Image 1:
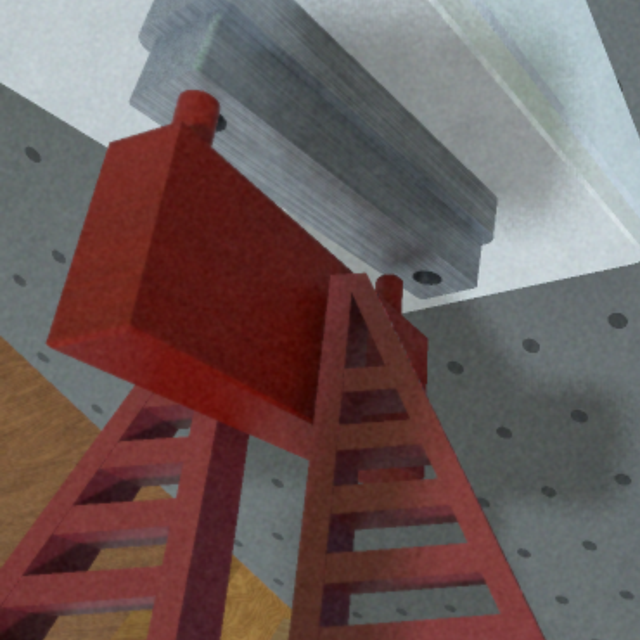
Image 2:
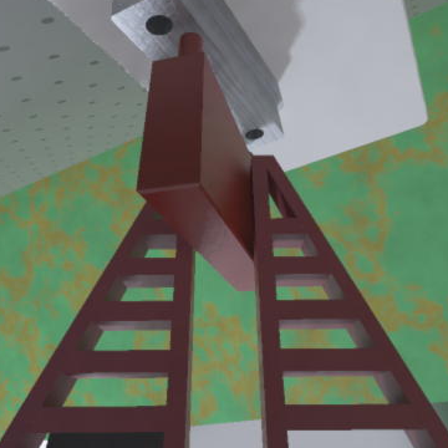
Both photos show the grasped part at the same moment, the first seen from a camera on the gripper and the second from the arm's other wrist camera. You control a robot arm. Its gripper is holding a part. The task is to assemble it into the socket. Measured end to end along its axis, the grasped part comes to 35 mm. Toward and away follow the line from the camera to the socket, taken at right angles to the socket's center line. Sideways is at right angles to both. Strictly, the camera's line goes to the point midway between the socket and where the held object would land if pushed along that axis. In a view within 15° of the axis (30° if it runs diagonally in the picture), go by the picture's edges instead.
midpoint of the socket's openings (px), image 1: (333, 211)
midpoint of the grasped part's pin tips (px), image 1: (312, 205)
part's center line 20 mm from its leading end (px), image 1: (297, 324)
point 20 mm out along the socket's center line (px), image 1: (306, 327)
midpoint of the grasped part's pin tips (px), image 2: (222, 105)
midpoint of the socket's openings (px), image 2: (214, 89)
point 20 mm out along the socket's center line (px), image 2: (225, 163)
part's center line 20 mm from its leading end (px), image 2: (223, 182)
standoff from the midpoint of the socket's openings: 1.9 mm
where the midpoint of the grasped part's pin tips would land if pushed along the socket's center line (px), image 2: (221, 99)
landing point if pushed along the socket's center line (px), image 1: (315, 195)
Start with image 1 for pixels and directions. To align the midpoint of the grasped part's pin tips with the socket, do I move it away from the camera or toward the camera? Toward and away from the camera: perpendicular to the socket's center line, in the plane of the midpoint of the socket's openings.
away
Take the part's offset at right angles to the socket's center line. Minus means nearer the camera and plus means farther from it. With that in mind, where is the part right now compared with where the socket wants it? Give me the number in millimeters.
-3.2 mm
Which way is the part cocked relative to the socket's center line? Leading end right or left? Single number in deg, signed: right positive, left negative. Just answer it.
-5
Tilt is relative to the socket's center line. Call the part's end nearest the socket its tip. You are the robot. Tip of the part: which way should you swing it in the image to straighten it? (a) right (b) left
a
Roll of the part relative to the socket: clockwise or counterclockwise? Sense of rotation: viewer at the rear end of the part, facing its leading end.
clockwise
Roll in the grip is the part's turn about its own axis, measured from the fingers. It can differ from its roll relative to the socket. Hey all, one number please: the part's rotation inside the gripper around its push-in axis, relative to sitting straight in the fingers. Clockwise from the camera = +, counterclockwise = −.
-15°
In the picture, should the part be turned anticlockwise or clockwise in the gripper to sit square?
clockwise
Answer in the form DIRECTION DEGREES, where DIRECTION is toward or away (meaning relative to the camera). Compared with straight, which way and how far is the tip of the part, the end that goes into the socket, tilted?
away 4
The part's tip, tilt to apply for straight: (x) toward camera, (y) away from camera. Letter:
x
